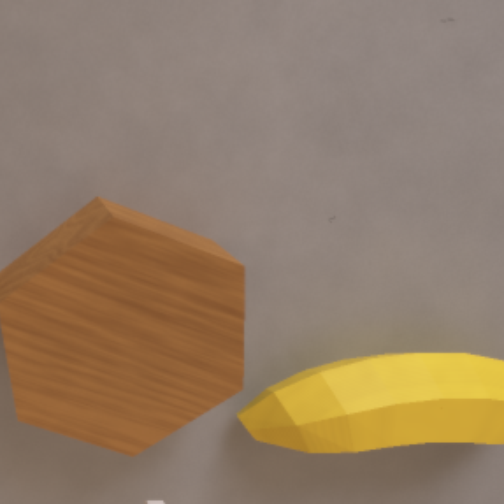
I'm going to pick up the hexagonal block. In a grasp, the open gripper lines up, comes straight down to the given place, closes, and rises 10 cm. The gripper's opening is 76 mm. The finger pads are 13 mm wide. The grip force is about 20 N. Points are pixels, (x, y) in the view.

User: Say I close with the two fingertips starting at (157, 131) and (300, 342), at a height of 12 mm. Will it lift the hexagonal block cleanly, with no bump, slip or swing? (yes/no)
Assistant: no
